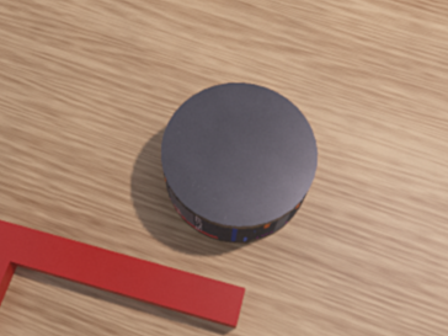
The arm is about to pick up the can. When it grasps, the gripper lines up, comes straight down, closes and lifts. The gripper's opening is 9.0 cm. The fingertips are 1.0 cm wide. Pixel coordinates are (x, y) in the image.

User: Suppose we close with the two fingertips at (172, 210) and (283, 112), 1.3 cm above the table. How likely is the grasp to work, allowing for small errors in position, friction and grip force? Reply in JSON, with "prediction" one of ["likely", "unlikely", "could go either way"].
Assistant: {"prediction": "likely"}
